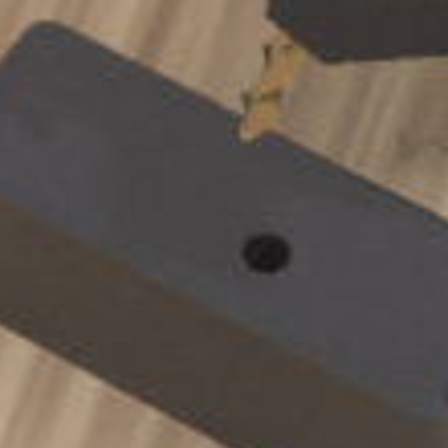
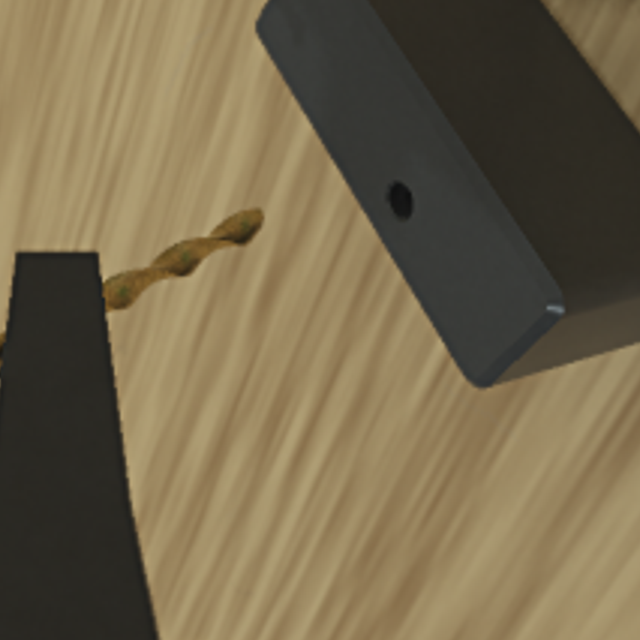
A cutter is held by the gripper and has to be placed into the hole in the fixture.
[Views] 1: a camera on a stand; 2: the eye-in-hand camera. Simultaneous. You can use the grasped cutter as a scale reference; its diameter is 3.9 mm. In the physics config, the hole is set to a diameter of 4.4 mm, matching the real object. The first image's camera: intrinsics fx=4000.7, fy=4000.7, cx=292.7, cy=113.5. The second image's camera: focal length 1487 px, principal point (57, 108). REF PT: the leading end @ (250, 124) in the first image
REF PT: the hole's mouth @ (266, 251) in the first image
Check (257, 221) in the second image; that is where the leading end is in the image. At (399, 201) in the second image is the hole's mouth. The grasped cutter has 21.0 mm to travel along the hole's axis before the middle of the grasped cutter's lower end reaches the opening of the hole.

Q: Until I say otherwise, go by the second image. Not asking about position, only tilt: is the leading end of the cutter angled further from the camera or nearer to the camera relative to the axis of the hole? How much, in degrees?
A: Further, 8.6 degrees

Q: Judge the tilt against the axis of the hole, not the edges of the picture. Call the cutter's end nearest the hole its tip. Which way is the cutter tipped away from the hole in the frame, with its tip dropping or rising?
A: rising

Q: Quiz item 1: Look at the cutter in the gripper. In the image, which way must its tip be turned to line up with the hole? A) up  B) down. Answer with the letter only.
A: B
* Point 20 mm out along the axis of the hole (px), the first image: (259, 137)
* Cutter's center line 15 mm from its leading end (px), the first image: (282, 48)
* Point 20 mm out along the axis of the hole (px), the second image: (267, 228)
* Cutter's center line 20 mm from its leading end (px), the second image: (135, 284)
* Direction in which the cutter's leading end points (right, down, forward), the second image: [0.74, -0.30, 0.61]
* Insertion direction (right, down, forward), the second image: [0.87, -0.13, 0.48]
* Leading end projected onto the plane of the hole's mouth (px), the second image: (395, 192)
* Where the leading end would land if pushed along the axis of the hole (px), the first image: (259, 243)
